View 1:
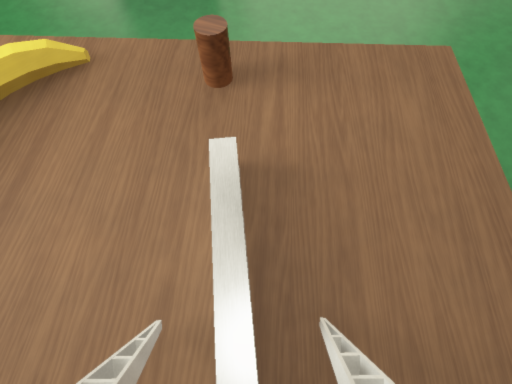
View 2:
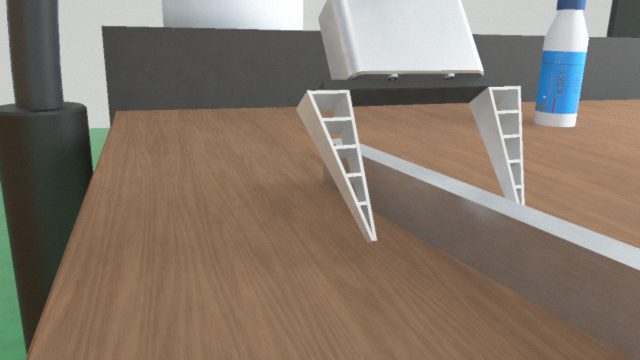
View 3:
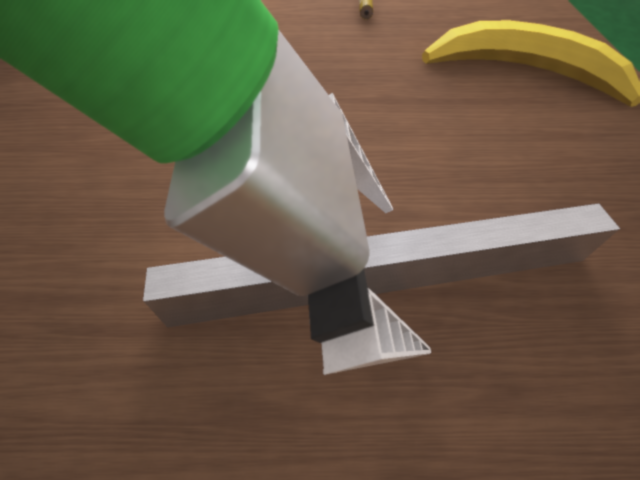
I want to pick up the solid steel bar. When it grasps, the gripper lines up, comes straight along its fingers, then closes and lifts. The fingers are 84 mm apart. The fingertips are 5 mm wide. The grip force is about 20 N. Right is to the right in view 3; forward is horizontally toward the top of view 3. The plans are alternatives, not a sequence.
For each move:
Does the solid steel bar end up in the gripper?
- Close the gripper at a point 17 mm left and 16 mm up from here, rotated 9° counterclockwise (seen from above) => Yes
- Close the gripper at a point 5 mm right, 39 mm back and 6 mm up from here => No
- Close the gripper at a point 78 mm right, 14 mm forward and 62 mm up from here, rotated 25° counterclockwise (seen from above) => No
